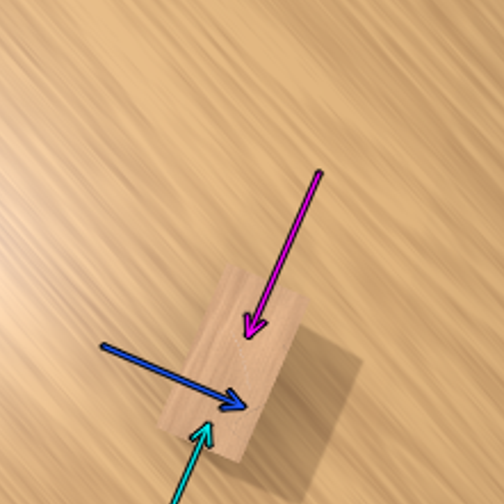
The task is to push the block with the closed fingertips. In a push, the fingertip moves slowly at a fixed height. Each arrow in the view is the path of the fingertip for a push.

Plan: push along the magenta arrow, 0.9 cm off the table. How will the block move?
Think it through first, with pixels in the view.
The push goes from [319, 172] to [248, 335].
In the view, it goes mostly down.
The center of mass is at [232, 369].
The push's line passes through the center of mass.
Pushing down, through the center of mass, slides it with almost no turn.
Answer: It slides along with almost no turn.
